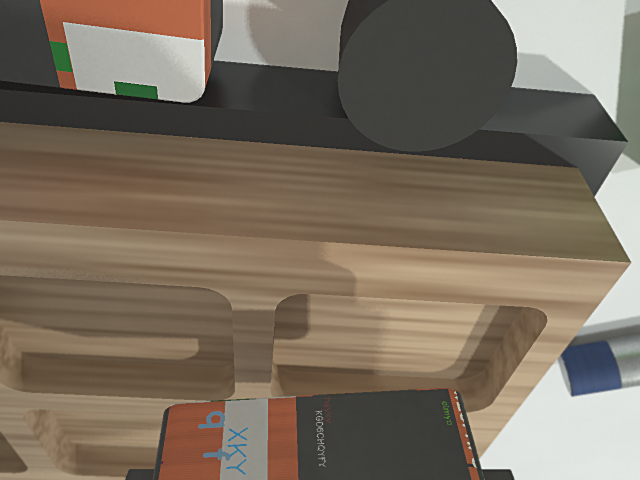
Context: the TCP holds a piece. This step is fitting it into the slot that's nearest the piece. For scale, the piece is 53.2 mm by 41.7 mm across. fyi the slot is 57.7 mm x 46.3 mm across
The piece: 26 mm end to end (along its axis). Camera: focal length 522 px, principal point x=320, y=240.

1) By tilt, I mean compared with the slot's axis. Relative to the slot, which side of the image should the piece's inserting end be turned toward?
Right

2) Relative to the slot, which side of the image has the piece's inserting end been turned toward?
Left
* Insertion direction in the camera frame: [0.00, -0.71, 0.70]

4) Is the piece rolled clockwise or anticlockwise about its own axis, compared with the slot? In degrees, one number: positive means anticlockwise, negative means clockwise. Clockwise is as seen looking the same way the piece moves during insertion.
+5

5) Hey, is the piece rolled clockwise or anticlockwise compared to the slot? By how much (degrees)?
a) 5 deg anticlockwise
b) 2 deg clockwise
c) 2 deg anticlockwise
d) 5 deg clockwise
a
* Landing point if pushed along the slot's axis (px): x=315, y=356
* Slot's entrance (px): x=396, y=361

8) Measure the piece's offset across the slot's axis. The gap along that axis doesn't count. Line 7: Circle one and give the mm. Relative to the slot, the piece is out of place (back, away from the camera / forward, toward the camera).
Forward, toward the camera, 3.9 mm

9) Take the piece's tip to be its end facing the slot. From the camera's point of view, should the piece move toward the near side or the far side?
Toward the far side.
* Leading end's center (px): x=315, y=445

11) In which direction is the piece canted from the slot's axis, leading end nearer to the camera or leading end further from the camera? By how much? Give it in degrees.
0 deg
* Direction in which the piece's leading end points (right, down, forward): [-0.06, -0.70, 0.71]
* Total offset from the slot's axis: 19.0 mm
